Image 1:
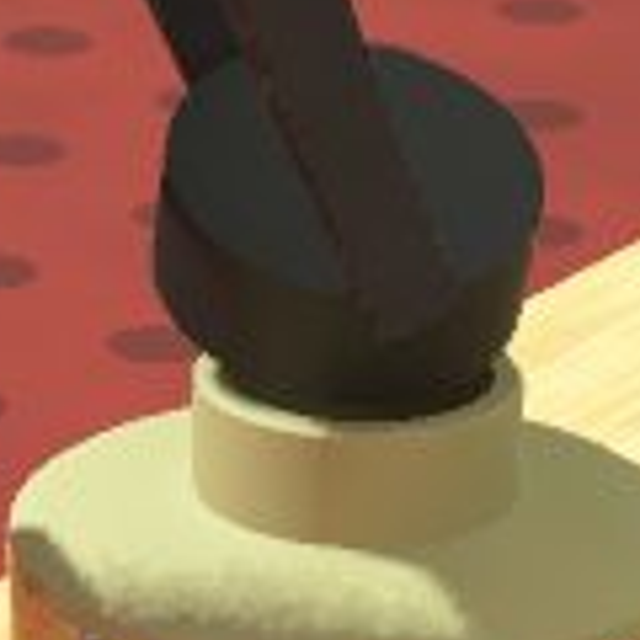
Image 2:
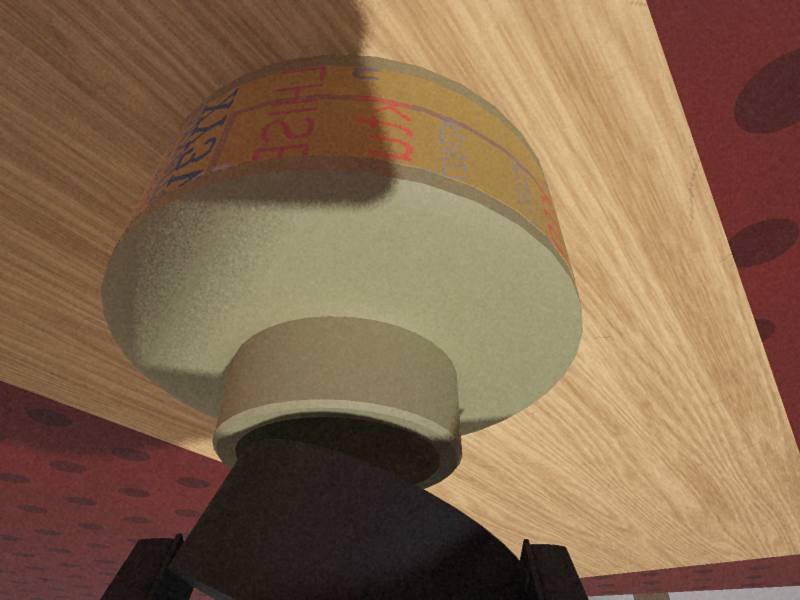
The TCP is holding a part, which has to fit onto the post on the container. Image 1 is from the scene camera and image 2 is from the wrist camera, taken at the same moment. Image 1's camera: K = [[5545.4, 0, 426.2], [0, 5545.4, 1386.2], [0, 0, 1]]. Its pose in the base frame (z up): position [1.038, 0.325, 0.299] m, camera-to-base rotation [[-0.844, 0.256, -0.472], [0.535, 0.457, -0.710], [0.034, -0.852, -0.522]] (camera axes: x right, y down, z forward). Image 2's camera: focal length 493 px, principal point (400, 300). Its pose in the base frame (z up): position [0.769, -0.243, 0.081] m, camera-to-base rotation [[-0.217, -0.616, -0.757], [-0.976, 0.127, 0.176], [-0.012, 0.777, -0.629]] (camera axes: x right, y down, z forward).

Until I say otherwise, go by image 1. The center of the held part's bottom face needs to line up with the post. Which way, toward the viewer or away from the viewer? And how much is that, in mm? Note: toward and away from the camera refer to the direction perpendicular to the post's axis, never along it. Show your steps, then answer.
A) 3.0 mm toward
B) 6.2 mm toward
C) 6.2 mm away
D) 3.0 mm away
Image 1: leading end at (337, 276), post at (359, 371)
Image 2: leading end at (378, 523), post at (339, 461)
Let g be the gap along the axis, d the offset away from image 1's camera, and s the offset to the right in image 1
s ≈ -3.0 mm
In image 1 it looks 11.2 mm out along the axis: 0.93 g + 0.36 d = 11.2
In image 2 it looks 6.7 mm across the axis (right is positive): 0.98 d - 0.21 s = 6.7
Solving: g = 9.6 mm, d = 6.2 mm
Final answer: B
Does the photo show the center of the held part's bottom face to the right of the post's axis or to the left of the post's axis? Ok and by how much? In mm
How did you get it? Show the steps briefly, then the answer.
Leading end at (337, 276), post at (359, 371)
Gap along the axis ≈ 9.6 mm
Pushed straight on, it lands at (335, 352)
Its miss has a component of 24.5 px to the left
Scale that way ≈ 8.17 px/mm
Offset = 24.5 / 8.17 = 3.0 mm
Final answer: Left, 3.0 mm
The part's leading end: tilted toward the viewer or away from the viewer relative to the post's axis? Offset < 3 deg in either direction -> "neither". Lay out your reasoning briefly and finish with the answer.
If it were straight, the part would be seen about 70° from end-on
It's seen about 49° from end-on
Its back end leans 70 - 49 = 21° toward the viewer, so its leading end points away from the viewer
Final answer: Away
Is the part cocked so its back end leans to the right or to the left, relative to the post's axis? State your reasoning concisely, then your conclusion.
Leading end at (337, 276)
10 mm back along its center line: (347, 214)
If it were straight, that would be at (339, 197)
The difference has a component of 8.5 px to the right
At about 8.28 px/mm, that's 8.5 / 8.28 = 1.0 mm
Its back end leans asin(1.0 / 10) = 6° that way, so its leading end points to the left
Final answer: Right
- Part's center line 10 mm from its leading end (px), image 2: (348, 593)
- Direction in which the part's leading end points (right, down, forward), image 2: [0.39, -0.70, 0.60]
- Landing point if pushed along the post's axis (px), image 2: (380, 460)
